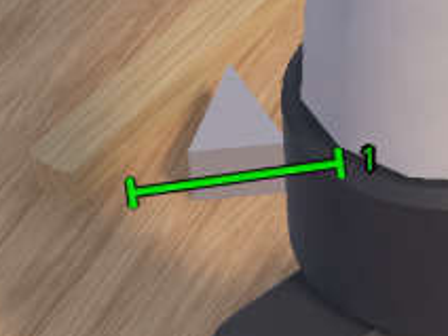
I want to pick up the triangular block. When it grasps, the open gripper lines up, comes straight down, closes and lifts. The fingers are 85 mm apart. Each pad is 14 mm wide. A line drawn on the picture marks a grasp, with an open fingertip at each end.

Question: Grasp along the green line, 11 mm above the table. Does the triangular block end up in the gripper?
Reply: Yes
